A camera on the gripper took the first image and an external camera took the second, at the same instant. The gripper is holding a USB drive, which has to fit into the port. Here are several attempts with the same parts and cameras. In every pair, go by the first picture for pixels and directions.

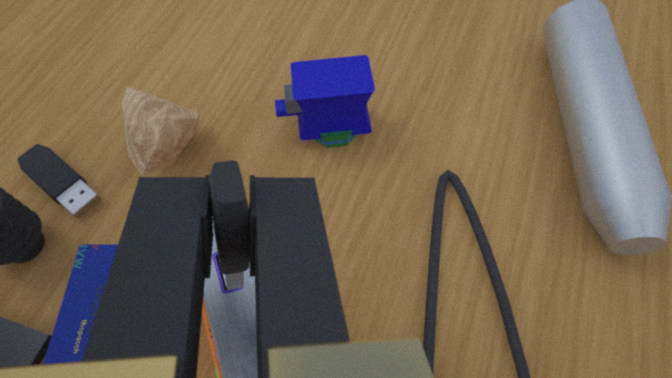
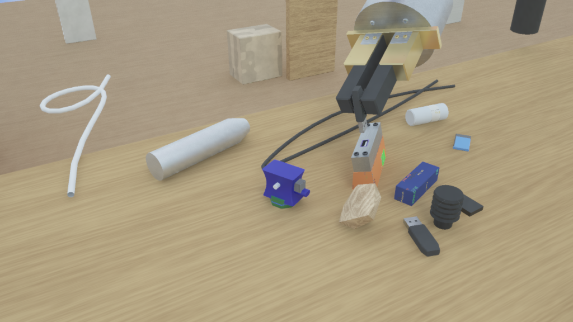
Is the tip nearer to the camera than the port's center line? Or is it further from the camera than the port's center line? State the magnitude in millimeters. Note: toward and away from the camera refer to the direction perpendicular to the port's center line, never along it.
4.6 mm nearer

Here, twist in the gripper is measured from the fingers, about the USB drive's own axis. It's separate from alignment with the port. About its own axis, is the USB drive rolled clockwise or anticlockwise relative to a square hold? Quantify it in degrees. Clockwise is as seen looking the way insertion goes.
10 deg anticlockwise

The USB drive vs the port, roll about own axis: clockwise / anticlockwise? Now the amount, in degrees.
5 deg clockwise

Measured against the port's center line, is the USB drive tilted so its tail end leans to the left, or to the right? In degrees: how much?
2 deg left
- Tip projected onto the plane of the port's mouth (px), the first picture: (231, 284)
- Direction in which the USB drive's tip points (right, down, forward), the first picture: [-0.16, 0.59, 0.79]
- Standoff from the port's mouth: 11.3 mm

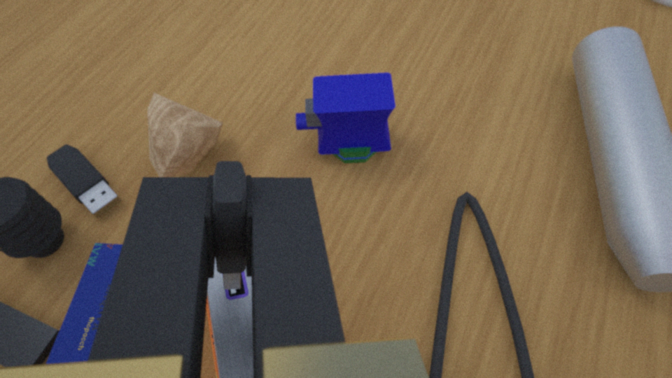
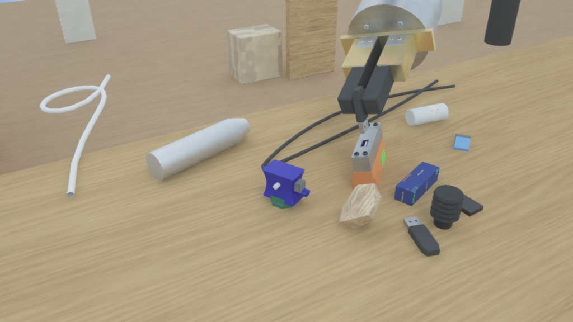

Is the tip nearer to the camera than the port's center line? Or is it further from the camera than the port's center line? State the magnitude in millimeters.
2.9 mm nearer

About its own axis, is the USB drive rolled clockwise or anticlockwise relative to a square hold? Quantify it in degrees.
0 deg

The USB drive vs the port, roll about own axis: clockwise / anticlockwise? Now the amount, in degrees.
10 deg clockwise

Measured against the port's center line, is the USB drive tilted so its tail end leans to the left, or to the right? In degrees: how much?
1 deg left
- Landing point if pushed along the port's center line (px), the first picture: (232, 285)
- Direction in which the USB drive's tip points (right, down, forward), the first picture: [-0.16, 0.59, 0.79]
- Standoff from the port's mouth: 11.3 mm

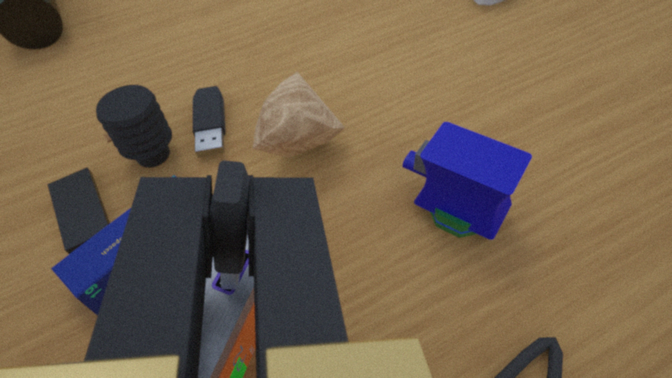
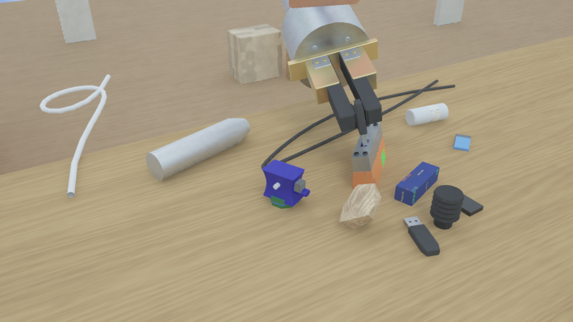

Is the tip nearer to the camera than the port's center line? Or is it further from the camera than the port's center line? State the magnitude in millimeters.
0.1 mm nearer

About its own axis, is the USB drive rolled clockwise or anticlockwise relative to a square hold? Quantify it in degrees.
7 deg clockwise

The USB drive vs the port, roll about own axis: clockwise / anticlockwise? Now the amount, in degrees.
19 deg anticlockwise

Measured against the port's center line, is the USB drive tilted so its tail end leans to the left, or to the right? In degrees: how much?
0 deg
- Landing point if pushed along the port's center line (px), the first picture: (232, 270)
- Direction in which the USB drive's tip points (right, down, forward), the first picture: [-0.16, 0.59, 0.79]
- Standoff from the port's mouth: 0.4 mm

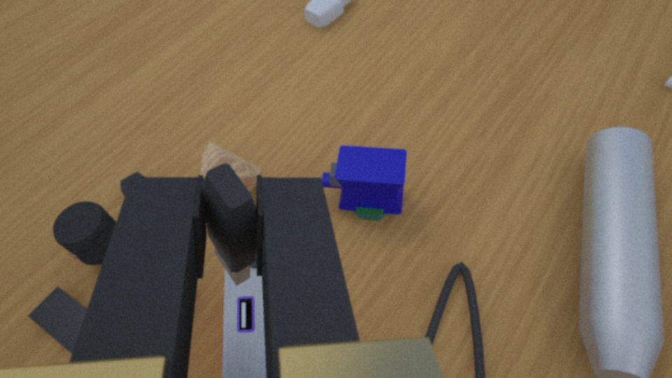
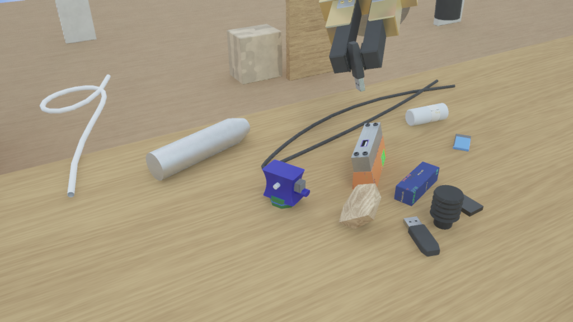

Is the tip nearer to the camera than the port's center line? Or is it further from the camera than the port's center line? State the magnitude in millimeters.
3.9 mm nearer

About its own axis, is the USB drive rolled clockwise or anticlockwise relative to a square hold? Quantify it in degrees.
31 deg anticlockwise

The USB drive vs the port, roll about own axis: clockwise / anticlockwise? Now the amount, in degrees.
31 deg anticlockwise

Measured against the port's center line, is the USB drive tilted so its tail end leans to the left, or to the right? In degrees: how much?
0 deg
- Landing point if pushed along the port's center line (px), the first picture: (234, 324)
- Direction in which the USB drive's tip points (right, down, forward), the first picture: [-0.17, 0.55, 0.82]
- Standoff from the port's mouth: 51.5 mm
